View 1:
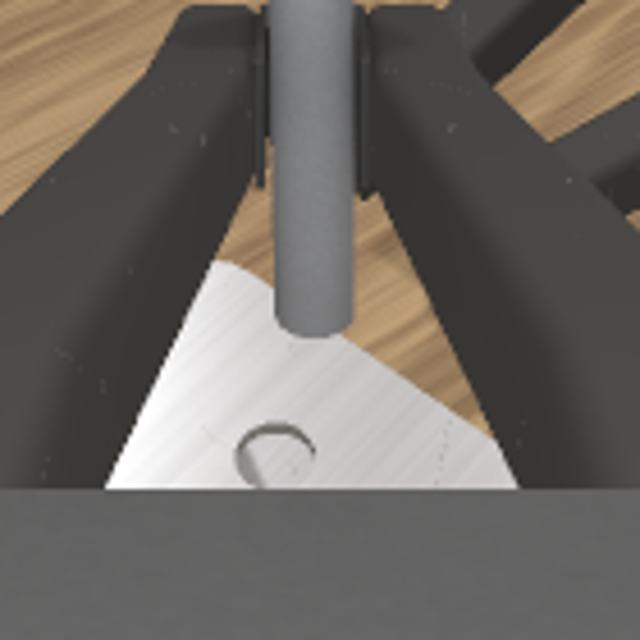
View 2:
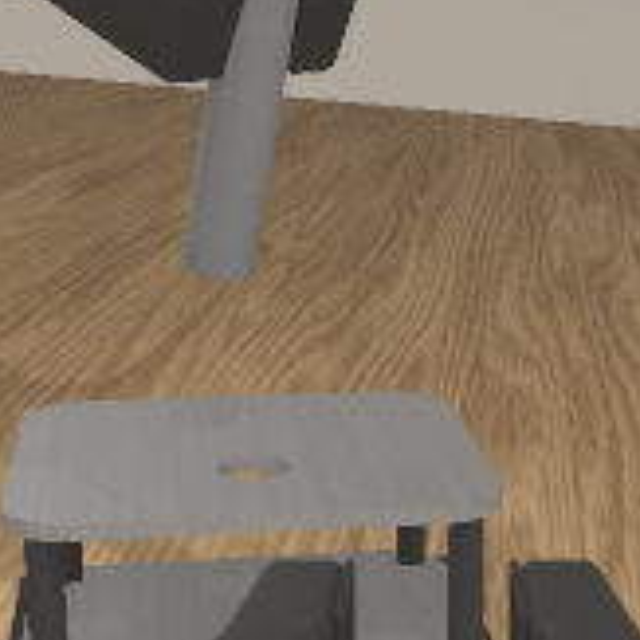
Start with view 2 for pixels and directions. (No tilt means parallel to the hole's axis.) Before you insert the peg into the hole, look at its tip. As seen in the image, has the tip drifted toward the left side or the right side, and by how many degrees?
The left side, 10 degrees

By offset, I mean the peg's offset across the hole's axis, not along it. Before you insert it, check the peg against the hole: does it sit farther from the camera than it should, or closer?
Closer

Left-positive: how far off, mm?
4.3 mm

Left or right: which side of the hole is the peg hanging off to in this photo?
left

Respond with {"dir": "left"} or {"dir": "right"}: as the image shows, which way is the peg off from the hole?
{"dir": "left"}

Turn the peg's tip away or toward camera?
toward

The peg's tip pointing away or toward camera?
away

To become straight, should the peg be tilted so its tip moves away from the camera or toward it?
It should be tilted so its tip moves toward the camera.
